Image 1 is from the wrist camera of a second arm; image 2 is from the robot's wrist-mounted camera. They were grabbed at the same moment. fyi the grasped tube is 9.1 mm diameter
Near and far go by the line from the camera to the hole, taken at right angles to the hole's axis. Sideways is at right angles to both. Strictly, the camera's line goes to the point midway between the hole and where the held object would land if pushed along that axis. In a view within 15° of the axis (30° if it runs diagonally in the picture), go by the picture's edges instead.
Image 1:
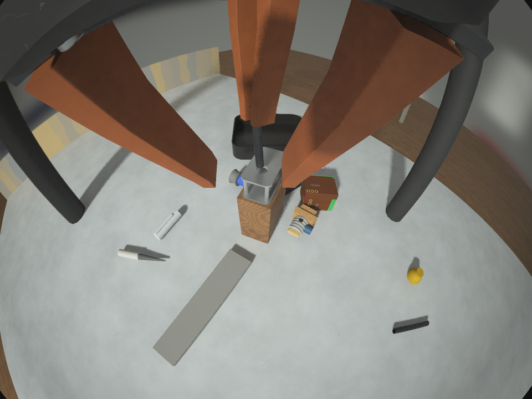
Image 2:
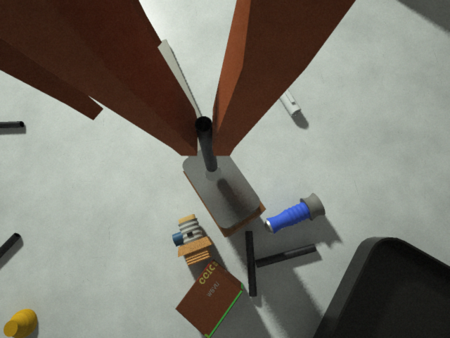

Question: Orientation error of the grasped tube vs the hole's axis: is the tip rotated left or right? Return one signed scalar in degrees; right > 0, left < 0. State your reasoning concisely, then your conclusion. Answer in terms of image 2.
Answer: Tip at (211, 166)
50 mm back along its center line: (206, 141)
If it were straight, that would be at (201, 144)
The difference has a component of 6.4 px right
At about 1.7 px/mm, that's 6.4 / 1.7 = 3.8 mm
Its back end leans asin(3.8 / 50) = 4° that way, so its tip points left
Answer: -4
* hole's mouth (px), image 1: (262, 169)
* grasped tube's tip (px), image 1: (259, 165)
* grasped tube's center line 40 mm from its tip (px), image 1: (257, 135)
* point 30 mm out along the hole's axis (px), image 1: (262, 149)
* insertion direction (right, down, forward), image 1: [-0.02, 0.63, 0.78]
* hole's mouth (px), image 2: (213, 172)
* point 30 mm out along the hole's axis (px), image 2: (208, 162)
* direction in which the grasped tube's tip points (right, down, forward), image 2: [0.01, 0.29, 0.96]
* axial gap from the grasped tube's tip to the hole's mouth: 7.9 mm
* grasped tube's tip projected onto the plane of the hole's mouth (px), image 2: (212, 169)
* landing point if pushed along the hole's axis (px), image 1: (259, 170)
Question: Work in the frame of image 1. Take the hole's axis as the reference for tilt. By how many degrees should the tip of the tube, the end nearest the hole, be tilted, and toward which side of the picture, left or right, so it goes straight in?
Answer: 4° to the left
